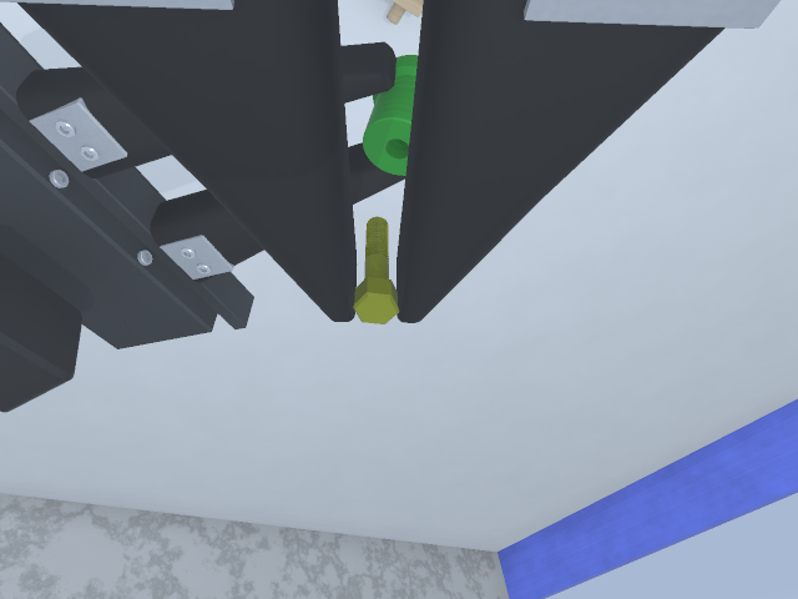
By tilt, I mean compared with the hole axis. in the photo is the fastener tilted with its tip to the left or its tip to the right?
left

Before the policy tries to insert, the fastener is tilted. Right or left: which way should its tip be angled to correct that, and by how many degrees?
Right, 9.1 degrees

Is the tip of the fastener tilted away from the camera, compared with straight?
Yes

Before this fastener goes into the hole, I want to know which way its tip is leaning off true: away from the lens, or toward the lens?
Away from the lens

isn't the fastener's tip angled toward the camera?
no

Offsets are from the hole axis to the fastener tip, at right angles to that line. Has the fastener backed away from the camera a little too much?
Yes

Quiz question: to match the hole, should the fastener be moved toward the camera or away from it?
Toward it
